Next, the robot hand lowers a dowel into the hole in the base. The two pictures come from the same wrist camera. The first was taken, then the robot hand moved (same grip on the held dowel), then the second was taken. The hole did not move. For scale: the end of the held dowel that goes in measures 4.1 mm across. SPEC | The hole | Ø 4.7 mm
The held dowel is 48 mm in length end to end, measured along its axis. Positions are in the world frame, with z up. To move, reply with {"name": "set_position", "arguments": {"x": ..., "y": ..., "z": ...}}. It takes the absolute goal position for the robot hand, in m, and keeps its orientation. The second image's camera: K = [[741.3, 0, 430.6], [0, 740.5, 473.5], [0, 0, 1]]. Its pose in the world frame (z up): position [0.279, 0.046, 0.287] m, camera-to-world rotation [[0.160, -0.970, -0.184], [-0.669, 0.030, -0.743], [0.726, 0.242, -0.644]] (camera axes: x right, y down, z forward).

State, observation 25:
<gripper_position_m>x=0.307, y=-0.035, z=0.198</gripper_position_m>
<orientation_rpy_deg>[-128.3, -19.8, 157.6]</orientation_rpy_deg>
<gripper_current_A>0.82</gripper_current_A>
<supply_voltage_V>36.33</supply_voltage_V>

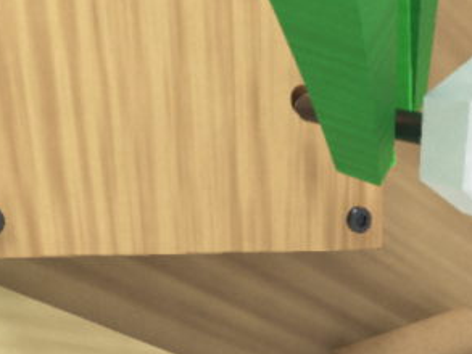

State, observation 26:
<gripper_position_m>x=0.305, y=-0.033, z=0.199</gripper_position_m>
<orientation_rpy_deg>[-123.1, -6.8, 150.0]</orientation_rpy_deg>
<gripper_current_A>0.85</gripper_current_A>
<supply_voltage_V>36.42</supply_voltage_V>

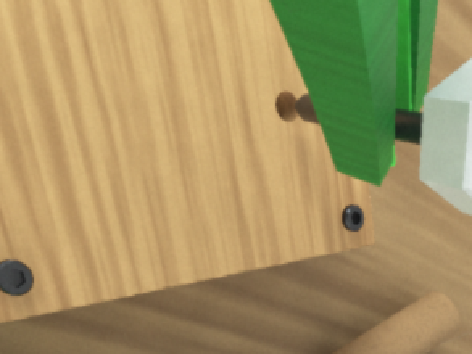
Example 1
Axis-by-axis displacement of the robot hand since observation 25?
x=-0.002, y=0.002, z=0.001
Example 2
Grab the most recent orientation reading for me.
[-123.1, -6.8, 150.0]
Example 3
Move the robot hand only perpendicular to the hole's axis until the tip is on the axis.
{"name": "set_position", "arguments": {"x": 0.305, "y": -0.033, "z": 0.199}}
